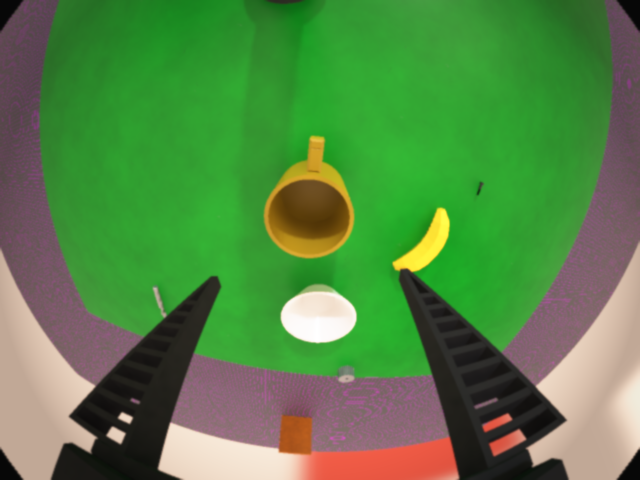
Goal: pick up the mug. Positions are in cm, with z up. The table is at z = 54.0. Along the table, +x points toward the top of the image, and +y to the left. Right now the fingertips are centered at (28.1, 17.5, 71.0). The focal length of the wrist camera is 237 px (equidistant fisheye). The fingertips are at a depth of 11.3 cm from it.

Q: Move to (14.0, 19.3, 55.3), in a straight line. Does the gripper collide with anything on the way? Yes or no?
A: Yes

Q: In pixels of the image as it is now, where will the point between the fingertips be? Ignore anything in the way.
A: (302, 291)
